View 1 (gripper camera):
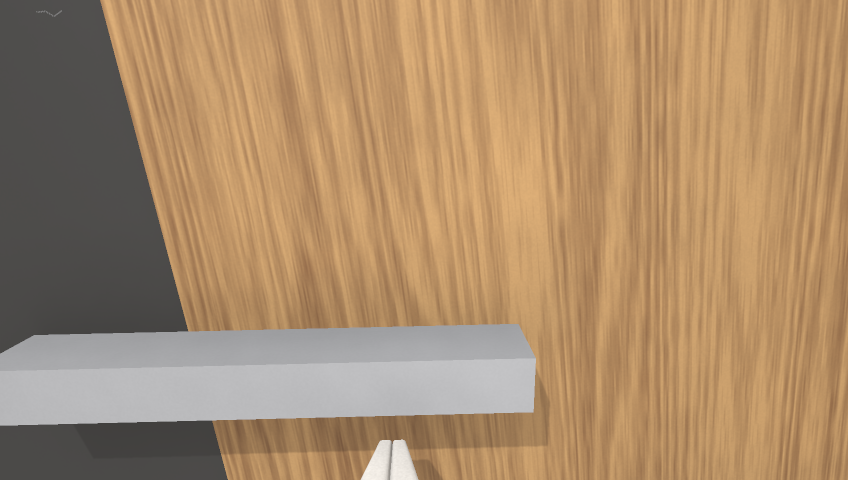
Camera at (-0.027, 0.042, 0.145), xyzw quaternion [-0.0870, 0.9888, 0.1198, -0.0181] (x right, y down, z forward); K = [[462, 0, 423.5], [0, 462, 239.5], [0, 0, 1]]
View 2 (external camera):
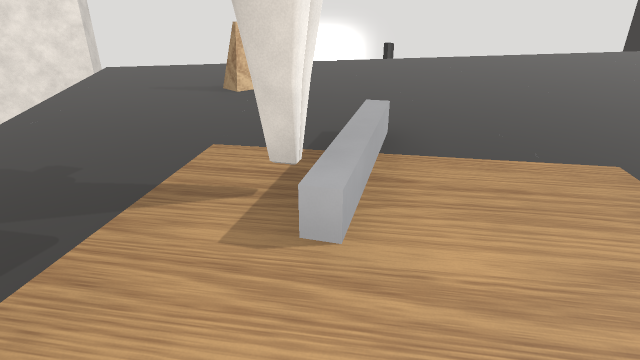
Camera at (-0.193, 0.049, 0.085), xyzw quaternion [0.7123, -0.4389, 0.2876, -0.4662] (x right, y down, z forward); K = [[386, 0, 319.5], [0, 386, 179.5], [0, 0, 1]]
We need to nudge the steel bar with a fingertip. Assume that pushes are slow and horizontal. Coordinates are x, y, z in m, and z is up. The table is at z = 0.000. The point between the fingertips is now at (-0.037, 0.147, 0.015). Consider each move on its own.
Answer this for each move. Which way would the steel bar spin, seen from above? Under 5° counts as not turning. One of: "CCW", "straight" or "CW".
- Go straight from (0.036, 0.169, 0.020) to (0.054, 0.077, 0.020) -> CW
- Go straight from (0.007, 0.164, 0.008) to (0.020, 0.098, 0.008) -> CW
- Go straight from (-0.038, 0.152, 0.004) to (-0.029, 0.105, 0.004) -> CCW
